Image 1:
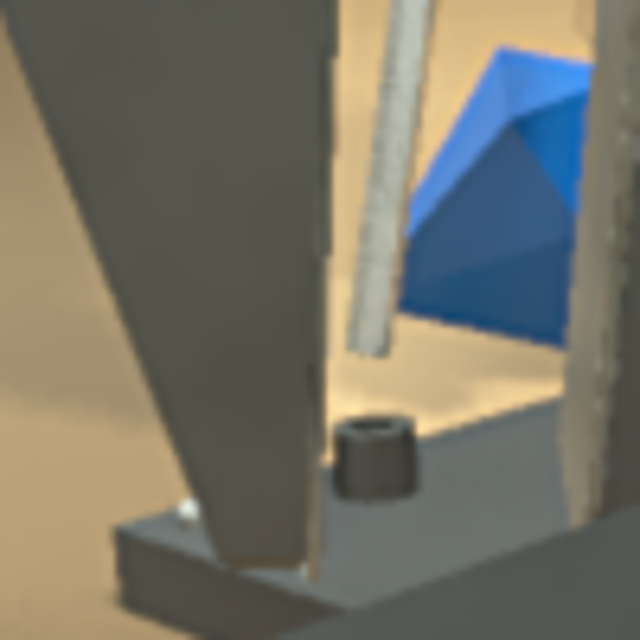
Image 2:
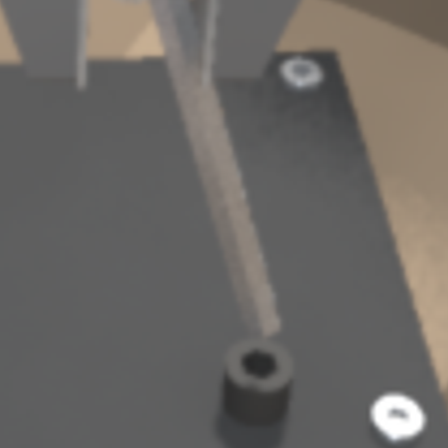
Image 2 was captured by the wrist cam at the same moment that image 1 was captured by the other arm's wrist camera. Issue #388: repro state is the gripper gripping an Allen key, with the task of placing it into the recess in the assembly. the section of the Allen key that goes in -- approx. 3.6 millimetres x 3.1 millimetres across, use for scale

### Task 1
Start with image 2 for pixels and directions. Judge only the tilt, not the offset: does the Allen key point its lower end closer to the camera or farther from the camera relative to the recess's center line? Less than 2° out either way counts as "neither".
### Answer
Farther
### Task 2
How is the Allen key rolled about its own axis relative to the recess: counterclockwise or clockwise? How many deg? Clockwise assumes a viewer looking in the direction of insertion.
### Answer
Unclear from this view: probably between 25° clockwise and 10° counterclockwise. I'd look again from closer, or from another side.
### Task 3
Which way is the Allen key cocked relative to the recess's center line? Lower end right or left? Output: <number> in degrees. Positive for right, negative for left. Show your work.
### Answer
Lower end at (263,325)
30 mm back along its center line: (197,97)
If it were straight, that would be at (291,84)
The difference has a component of 91.3 px left
At about 11.97 px/mm, that's 91.3 / 11.97 = 7.6 mm
Its back end leans asin(7.6 / 30) = 15° that way, so its lower end points right
Final answer: 15
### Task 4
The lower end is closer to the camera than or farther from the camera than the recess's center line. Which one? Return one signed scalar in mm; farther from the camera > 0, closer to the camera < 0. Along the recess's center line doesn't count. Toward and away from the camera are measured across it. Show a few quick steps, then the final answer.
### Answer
Image 2: lower end at (263,325), recess at (259,364)
Image 1: lower end at (366,354), recess at (372,424)
Let g be the gap along the axis, d the offset away from image 2's camera, and s the offset to the right in image 2
s ≈ 0.0 mm
In image 2 it looks 3.6 mm out along the axis: 0.66 g + 0.75 d = 3.6
In image 1 it looks 5.3 mm out along the axis: 0.96 g - 0.25 d - 0.11 s = 5.3
Solving: g = 5.5 mm, d = 0.0 mm
Final answer: 0.0
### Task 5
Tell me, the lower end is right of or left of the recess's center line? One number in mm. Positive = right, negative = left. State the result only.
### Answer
0.0
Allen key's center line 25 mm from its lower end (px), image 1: (410,26)
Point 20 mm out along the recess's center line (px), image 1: (351,169)
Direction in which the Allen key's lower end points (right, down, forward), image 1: [-0.13, 0.99, 0.12]
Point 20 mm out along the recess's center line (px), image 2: (276,215)
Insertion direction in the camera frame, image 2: [0.01, 0.79, 0.61]
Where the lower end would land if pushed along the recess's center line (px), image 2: (258,364)
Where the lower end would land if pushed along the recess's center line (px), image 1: (372,424)
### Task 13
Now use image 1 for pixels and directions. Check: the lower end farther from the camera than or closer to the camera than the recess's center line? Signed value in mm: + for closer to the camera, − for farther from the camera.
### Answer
-0.1
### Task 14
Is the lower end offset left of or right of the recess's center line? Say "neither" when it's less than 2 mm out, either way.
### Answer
neither
